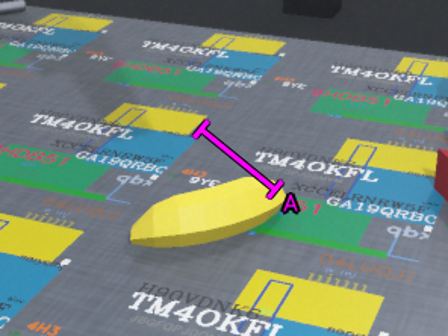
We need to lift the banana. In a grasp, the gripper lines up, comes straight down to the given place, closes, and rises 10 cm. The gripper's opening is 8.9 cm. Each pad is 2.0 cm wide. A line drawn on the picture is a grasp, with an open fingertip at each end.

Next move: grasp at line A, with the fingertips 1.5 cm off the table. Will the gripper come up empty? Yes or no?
Yes
